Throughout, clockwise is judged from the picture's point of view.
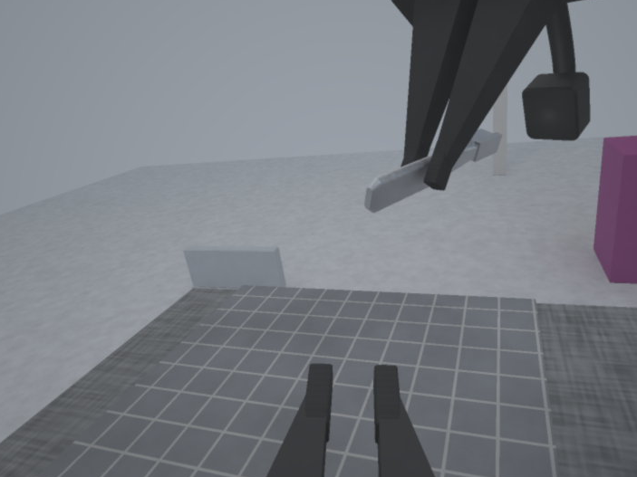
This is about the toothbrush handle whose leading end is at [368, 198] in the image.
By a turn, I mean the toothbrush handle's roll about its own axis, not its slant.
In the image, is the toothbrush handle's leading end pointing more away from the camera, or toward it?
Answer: toward
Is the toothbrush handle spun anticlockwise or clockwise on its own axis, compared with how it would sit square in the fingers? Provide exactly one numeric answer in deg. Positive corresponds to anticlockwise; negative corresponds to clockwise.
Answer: -19
